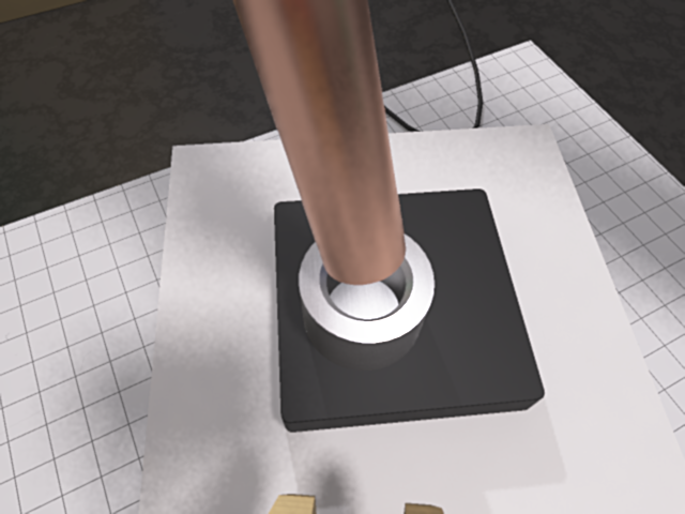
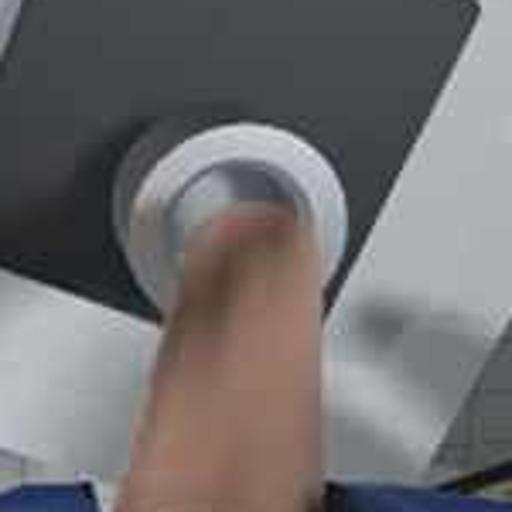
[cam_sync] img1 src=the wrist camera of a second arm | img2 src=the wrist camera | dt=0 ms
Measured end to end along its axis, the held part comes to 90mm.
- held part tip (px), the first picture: [363, 252]
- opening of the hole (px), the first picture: [366, 278]
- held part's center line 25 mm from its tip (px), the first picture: [345, 179]
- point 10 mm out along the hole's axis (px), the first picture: [368, 261]
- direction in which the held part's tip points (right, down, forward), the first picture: [0.19, 0.66, 0.73]
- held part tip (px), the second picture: [251, 264]
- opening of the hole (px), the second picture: [237, 233]
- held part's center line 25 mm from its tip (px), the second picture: [243, 328]
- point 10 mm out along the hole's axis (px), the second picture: [250, 249]
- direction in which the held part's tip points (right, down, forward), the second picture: [0.27, -0.41, 0.87]
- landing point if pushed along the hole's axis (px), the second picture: [232, 240]
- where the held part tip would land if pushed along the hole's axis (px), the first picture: [361, 277]
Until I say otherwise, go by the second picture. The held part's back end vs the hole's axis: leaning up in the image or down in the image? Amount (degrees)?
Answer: 6° down
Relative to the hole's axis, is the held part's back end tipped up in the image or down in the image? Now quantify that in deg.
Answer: 6° down
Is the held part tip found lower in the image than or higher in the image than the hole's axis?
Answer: lower
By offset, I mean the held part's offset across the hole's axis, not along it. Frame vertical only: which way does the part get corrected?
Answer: Toward the top
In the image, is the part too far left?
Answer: Yes
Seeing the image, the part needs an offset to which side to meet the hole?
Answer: The right
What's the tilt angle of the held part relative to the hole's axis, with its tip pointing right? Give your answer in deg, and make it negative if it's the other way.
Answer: 16
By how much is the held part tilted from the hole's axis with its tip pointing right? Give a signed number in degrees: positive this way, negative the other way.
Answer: 16
